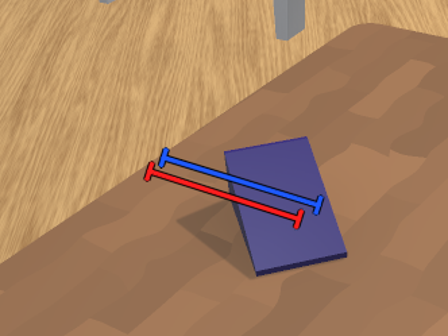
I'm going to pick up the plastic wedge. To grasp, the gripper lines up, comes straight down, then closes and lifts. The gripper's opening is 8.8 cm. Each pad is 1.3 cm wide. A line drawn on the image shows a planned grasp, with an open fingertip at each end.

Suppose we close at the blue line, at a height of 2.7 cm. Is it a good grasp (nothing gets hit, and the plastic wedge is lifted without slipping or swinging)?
No.
